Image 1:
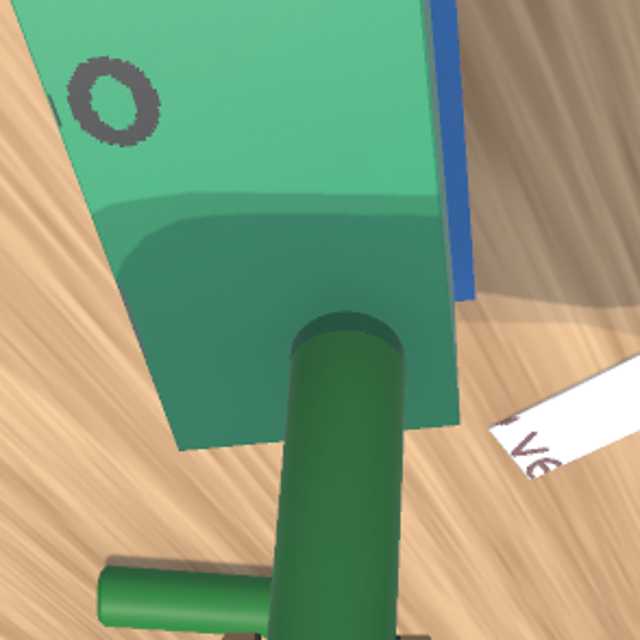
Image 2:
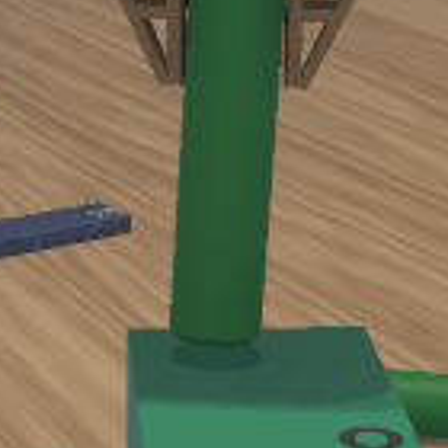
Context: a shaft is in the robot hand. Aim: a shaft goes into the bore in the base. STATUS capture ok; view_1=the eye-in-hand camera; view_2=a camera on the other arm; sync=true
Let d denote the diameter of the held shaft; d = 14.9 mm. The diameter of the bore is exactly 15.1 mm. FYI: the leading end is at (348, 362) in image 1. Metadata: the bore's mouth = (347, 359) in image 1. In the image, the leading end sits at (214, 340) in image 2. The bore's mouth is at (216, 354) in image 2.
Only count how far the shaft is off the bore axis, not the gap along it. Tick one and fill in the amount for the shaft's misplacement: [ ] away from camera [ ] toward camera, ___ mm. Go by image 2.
Toward camera, 2 mm
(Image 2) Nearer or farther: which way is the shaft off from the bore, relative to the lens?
Nearer
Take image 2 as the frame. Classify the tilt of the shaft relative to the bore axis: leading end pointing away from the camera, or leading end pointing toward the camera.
toward
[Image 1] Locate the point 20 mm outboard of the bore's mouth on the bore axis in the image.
(344, 469)
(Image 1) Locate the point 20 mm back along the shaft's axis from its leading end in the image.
(340, 493)
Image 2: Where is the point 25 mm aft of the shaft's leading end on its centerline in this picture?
(224, 184)
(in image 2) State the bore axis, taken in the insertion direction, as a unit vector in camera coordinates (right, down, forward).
[-0.01, 0.92, 0.40]
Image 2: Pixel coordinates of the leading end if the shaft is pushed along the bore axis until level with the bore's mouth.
(213, 359)
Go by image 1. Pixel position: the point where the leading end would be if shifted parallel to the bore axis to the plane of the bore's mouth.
(349, 346)
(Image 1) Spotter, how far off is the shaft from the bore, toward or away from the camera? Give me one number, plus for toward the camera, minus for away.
+2 mm
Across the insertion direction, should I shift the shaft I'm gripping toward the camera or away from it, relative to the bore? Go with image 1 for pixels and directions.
I should shift it away from the camera.
